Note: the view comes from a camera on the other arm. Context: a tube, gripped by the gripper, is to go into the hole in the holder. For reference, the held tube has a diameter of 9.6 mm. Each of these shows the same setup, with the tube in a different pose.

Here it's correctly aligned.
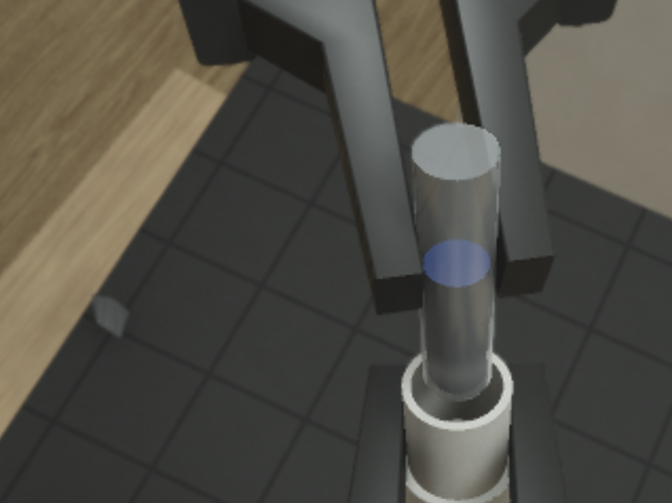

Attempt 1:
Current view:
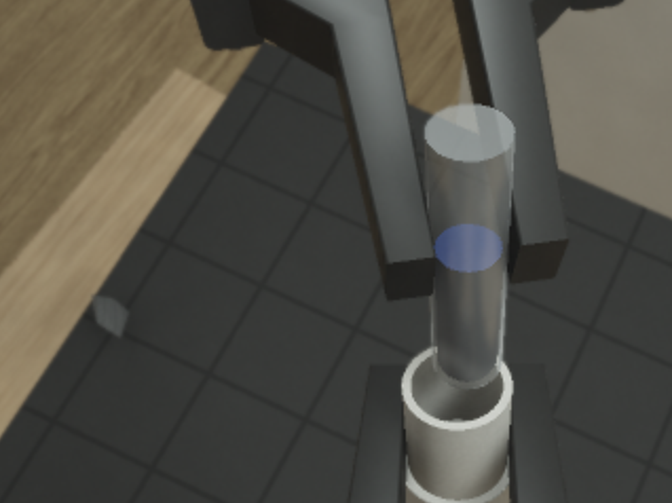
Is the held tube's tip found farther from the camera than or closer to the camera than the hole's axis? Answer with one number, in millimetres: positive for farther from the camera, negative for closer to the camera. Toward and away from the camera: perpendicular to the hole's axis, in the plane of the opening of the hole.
+0.2
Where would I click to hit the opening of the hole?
[457, 384]
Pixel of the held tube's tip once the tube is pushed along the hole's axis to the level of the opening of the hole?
[466, 383]
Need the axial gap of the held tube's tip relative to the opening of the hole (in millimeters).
4.3

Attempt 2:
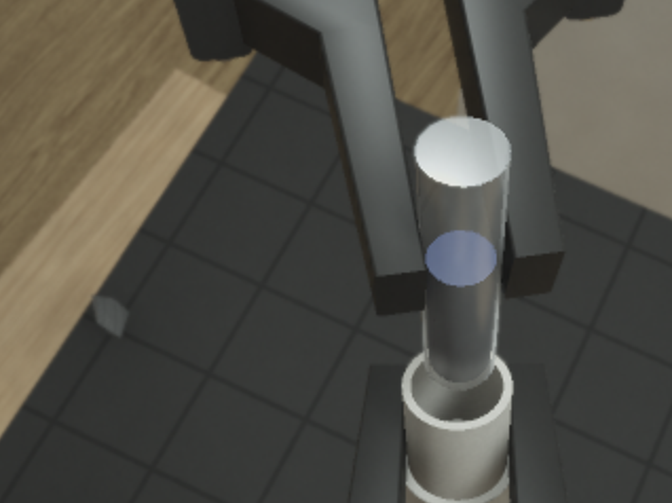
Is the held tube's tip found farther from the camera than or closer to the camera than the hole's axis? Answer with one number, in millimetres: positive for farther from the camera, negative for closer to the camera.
-1.5
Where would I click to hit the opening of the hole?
[457, 384]
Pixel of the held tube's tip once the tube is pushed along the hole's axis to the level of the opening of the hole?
[459, 393]
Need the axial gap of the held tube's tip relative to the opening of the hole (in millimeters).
6.8
